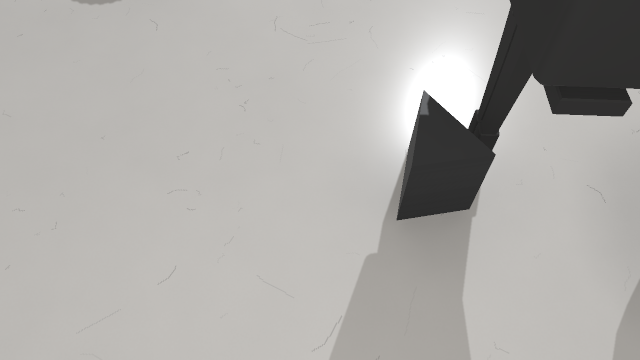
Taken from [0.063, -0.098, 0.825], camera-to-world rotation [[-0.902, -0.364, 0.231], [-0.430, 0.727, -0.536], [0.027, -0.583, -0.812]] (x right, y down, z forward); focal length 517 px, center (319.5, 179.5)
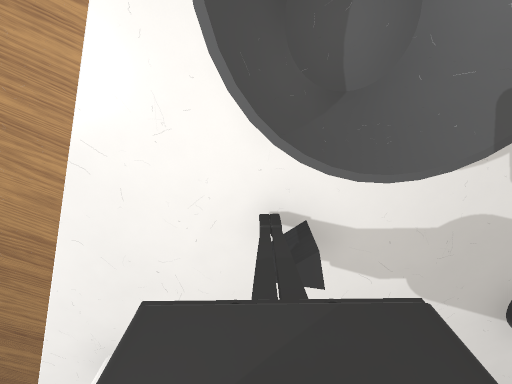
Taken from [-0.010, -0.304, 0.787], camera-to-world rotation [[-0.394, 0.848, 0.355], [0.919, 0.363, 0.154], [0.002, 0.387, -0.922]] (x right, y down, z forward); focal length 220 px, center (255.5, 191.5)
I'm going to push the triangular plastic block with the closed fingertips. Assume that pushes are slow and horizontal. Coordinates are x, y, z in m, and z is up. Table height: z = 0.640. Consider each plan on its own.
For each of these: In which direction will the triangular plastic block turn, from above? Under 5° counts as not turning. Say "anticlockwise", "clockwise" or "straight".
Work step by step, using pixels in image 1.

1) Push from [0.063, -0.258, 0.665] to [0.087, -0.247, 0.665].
Center of mass: [433, 165]
Path: [475, 125] to [412, 123]
Looking along the push, its line passes 0.017 m right of the center of mass.
Pushing on the right turns it counterclockwise.
Answer: anticlockwise

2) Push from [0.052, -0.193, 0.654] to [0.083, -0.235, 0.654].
Center of mass: [433, 165]
Path: [448, 275] to [407, 162]
Looking along the push, its line passes 0.008 m left of the center of mass.
Pushing on the left turns it clockwise.
Answer: clockwise

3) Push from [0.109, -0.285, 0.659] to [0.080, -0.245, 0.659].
Center of mass: [433, 165]
Path: [392, 63] to [424, 142]
The line of the push goes through the center of mass.
That leaves almost no lever to turn it.
Answer: straight
